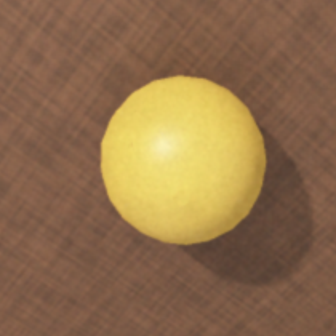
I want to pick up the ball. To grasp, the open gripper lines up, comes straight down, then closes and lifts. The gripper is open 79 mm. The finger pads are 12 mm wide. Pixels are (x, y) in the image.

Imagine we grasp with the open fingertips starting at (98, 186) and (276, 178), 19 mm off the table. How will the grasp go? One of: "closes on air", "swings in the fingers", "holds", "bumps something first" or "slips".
holds
